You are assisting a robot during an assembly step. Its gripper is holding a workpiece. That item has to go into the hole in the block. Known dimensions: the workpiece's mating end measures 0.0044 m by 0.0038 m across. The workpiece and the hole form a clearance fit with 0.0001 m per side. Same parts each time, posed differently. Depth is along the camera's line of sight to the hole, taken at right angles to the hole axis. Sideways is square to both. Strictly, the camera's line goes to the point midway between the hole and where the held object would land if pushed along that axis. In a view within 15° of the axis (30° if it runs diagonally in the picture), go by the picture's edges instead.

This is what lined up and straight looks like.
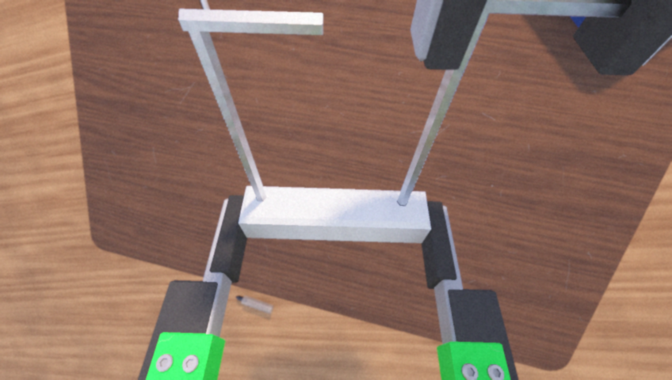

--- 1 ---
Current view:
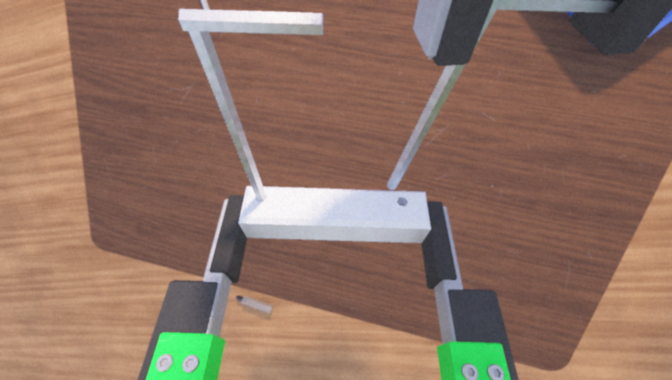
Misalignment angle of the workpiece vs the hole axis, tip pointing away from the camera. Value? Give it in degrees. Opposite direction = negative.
+3

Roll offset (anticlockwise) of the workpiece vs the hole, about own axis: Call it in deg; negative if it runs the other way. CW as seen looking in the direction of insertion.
+7

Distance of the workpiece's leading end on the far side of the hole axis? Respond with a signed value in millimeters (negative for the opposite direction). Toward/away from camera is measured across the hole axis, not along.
+5.0
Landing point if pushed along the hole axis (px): (391,187)

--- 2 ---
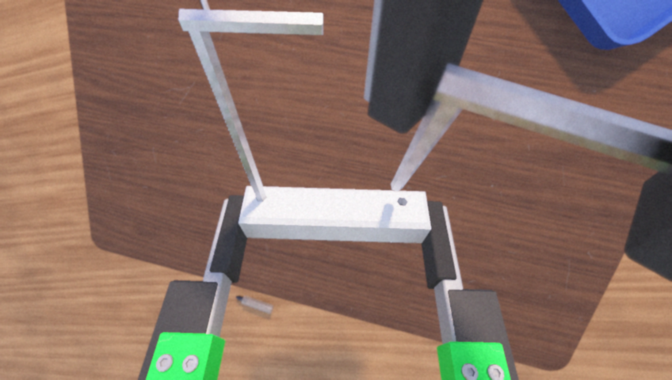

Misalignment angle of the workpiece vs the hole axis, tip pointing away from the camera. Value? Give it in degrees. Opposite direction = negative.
+25

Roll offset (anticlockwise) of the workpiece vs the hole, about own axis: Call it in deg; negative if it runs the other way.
-21
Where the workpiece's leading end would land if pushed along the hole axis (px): (391,201)

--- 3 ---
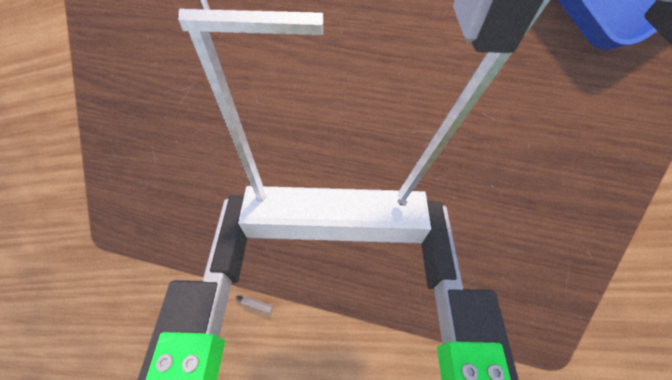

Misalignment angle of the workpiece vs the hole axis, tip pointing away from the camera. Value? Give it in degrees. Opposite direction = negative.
0

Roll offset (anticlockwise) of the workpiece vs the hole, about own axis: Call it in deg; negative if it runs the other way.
+3

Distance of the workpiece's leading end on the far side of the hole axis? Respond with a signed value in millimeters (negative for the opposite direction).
-3.3
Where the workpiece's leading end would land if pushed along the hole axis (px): (397,207)

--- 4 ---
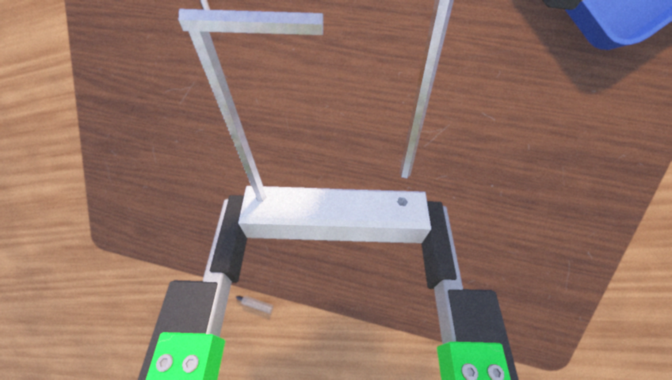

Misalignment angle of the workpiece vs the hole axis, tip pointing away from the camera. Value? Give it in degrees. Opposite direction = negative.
-7

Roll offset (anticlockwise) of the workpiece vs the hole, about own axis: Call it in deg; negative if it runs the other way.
-14

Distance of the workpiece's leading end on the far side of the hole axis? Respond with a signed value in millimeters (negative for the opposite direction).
+8.3
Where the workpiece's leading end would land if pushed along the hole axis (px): (401,183)

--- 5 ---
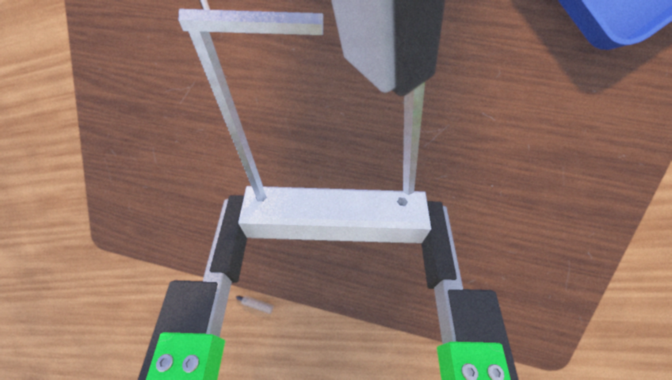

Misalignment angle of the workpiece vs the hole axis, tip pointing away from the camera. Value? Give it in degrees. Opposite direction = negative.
+14

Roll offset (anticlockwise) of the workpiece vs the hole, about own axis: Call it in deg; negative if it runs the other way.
+22

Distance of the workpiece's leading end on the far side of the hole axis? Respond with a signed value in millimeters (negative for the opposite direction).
-2.2
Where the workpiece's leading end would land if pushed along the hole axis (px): (401,206)

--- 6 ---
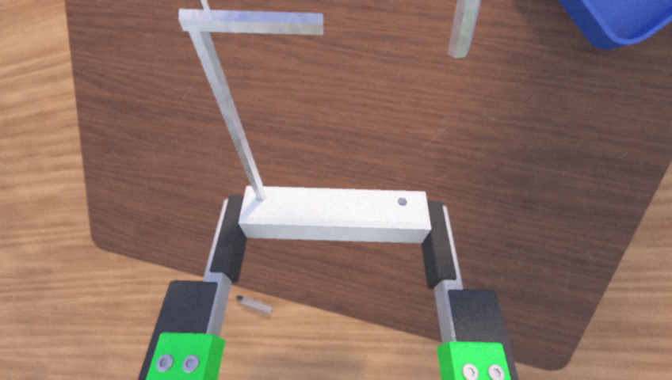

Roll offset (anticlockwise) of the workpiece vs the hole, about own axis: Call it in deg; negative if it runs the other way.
0

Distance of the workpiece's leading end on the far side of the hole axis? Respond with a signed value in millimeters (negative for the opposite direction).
-1.6
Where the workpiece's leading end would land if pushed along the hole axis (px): (399,203)
